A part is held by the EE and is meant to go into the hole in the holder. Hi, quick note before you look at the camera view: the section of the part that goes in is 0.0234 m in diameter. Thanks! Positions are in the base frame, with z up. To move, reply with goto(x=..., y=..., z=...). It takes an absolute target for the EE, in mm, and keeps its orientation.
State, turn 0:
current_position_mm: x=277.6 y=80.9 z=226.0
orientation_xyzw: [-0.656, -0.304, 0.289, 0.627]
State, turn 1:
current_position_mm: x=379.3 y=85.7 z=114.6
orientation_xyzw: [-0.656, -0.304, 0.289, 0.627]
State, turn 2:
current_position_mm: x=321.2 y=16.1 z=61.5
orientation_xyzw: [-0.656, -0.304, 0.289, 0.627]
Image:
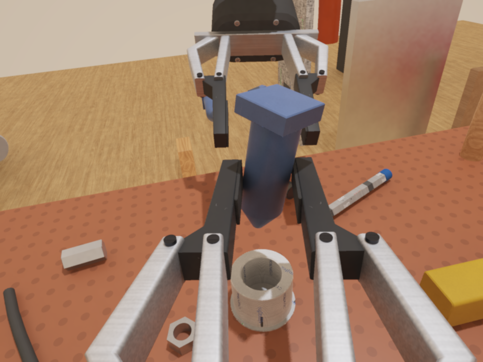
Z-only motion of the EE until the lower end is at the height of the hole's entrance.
goto(x=321.2, y=16.1, z=32.2)
